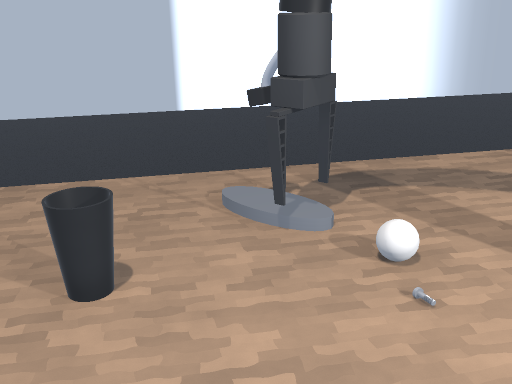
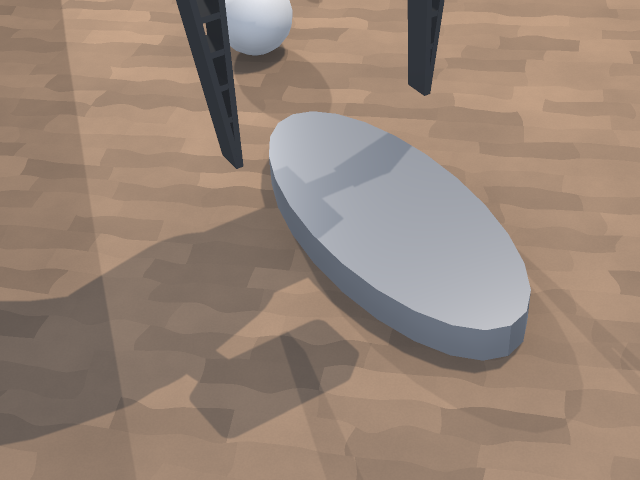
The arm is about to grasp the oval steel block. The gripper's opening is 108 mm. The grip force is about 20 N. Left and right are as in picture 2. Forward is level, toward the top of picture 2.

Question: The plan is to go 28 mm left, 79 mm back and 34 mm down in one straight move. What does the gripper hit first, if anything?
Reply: The oval steel block
